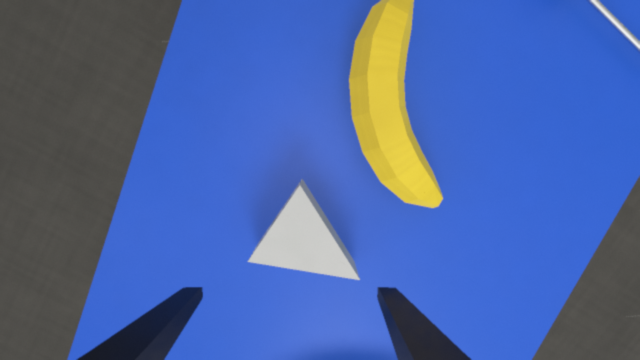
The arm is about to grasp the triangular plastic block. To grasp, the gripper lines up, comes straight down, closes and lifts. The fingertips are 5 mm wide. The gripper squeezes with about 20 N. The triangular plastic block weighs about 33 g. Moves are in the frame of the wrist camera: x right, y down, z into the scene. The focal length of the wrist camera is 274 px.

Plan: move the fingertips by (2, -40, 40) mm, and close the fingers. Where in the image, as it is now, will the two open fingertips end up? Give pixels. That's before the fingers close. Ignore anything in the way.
(238, 189) and (366, 190)

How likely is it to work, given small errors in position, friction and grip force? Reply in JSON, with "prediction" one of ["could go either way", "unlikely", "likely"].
{"prediction": "could go either way"}

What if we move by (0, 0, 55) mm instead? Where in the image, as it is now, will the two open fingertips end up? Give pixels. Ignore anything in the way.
(241, 254) and (357, 254)

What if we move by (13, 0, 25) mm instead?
(251, 271) and (393, 271)
